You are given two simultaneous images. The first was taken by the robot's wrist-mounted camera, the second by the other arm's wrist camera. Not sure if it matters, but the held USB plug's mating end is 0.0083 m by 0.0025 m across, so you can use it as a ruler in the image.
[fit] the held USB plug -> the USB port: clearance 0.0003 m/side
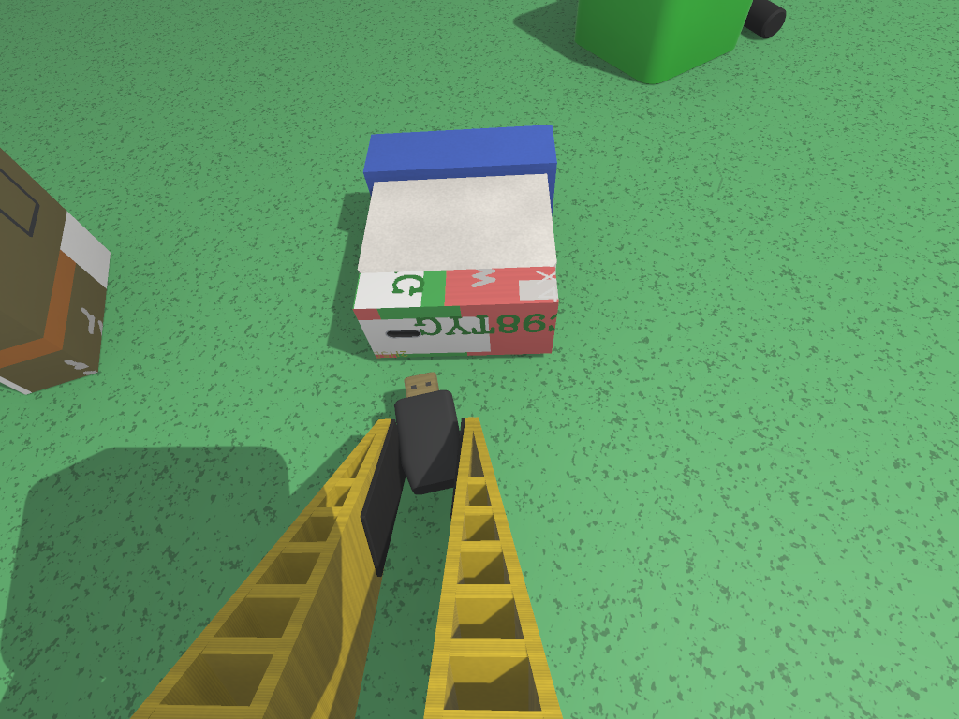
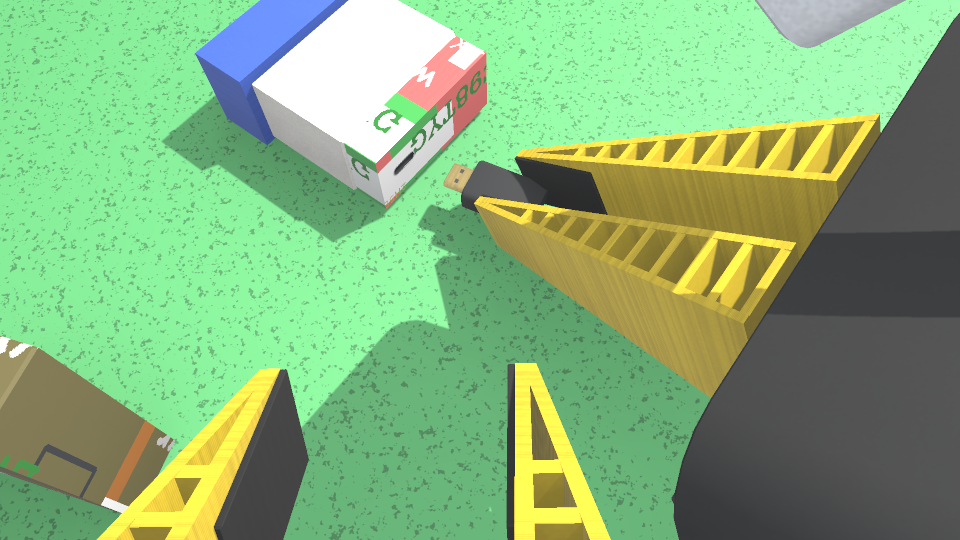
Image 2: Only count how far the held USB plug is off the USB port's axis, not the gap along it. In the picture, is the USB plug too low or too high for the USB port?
It's too high in the picture.
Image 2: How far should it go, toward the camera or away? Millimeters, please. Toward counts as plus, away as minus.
+3.2 mm
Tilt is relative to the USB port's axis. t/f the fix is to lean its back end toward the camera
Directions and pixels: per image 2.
true
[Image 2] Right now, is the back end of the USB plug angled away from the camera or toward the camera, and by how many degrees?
Away from the camera, 6 degrees
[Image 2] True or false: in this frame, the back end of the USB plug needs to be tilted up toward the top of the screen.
False
